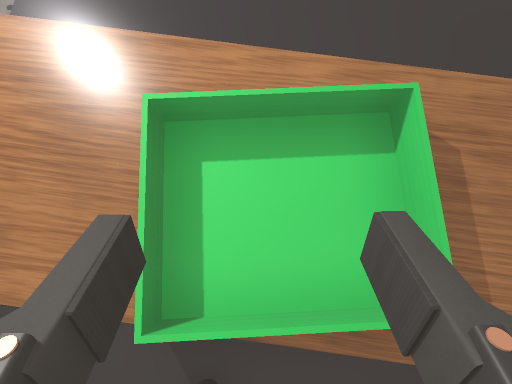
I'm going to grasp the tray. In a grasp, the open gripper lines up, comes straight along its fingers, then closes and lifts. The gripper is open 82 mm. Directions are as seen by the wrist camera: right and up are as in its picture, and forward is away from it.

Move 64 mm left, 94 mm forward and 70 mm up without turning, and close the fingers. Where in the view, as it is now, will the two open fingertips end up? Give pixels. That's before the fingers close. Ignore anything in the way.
(106, 116) and (221, 115)

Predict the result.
It's held firmly, and lifts cleanly.
